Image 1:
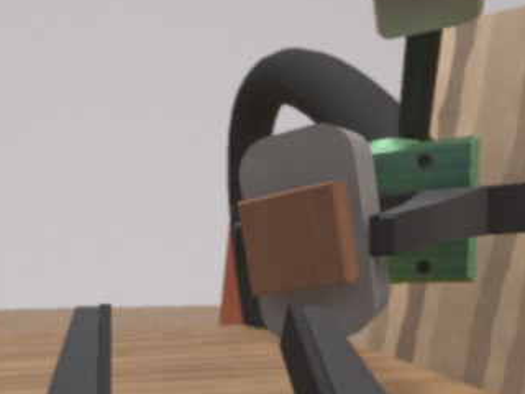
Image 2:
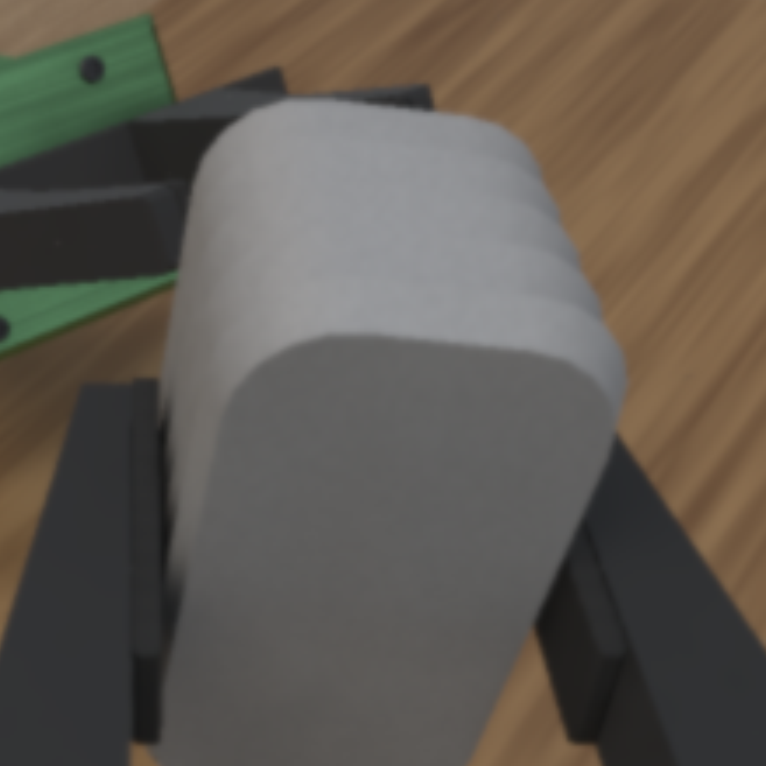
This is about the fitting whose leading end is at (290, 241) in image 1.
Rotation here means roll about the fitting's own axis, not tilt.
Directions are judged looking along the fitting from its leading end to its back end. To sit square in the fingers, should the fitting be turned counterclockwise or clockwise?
clockwise
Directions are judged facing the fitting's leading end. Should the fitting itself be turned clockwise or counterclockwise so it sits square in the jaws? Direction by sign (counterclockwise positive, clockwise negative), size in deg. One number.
-7
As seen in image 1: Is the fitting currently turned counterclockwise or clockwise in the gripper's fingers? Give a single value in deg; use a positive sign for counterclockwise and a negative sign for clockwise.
7
